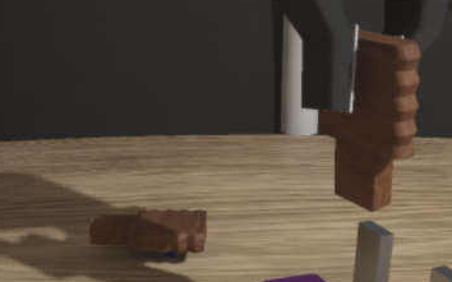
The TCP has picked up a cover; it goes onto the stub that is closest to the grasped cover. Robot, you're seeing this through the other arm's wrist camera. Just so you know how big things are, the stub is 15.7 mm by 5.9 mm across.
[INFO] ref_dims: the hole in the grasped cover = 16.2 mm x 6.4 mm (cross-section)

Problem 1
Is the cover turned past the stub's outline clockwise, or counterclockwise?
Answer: counterclockwise
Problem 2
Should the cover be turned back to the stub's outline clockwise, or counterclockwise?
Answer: clockwise
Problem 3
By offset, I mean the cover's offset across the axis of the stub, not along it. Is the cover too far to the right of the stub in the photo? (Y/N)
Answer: N
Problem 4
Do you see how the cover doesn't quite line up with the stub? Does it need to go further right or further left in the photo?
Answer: It needs to go further right.
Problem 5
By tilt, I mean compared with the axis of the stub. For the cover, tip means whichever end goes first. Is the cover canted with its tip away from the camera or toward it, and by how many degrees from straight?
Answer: Tip away from the camera, 11°
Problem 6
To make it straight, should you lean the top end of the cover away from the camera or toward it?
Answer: away
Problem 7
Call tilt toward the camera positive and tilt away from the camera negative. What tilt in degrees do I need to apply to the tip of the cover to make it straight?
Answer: +11°
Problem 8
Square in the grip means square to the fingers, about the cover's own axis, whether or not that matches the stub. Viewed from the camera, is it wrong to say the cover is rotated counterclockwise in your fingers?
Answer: No
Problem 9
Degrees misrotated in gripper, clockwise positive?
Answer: -7°
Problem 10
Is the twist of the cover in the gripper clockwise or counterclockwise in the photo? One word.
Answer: counterclockwise
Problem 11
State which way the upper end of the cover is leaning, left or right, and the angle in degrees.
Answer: Left, 2 degrees
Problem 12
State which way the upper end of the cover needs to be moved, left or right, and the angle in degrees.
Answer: Right, 2 degrees
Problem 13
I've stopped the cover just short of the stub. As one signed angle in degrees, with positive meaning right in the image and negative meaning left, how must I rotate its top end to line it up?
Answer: 2°
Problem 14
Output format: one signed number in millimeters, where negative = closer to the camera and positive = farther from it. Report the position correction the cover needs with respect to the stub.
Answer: -3.1
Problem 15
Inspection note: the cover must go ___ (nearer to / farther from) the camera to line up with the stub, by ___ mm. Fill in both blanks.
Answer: Nearer to, 3.1 mm
